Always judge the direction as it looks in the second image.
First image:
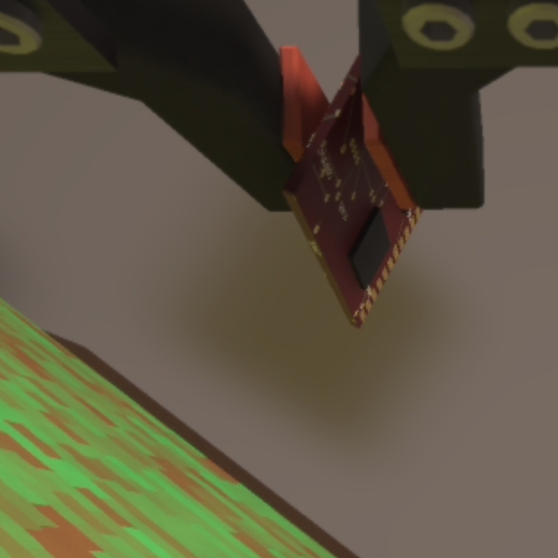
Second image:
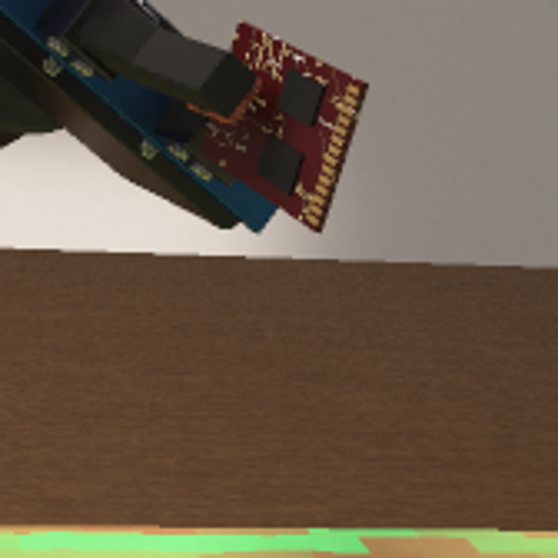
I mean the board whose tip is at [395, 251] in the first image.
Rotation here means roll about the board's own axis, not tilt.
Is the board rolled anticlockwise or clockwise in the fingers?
anticlockwise
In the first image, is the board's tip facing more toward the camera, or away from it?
away
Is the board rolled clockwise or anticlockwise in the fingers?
anticlockwise
